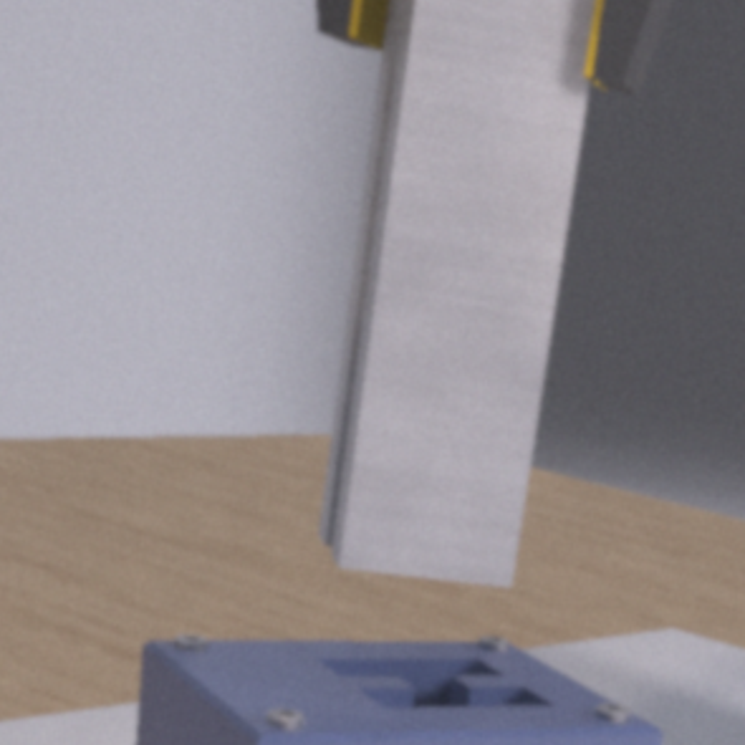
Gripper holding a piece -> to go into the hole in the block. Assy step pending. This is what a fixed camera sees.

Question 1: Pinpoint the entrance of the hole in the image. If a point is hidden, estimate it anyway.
[434, 682]
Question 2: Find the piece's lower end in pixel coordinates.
[412, 560]
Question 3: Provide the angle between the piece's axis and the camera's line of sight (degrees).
80 degrees
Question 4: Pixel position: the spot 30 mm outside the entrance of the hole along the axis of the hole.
[455, 479]
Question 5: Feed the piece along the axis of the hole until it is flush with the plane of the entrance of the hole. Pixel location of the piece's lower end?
[402, 660]
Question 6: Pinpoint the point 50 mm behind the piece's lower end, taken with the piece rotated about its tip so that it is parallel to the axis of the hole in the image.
[446, 219]
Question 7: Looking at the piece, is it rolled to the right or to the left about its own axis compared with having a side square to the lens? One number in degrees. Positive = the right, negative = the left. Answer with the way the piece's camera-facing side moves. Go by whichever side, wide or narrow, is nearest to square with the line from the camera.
11
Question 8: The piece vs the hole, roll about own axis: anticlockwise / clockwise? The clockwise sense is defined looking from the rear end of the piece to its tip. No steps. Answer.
clockwise
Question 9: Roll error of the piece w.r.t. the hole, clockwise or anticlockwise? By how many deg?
clockwise, 14 degrees
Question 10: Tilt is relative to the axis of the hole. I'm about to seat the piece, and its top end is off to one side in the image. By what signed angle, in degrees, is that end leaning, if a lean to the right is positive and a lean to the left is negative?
2°
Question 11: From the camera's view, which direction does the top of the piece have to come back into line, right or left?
Left
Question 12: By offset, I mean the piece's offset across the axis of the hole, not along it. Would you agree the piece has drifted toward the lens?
No
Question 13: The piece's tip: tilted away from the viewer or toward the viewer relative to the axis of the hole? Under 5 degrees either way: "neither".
neither
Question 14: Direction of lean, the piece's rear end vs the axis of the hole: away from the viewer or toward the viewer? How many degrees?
away, 1 degree
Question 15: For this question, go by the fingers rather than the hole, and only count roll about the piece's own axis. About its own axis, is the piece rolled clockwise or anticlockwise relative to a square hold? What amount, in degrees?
anticlockwise, 23 degrees
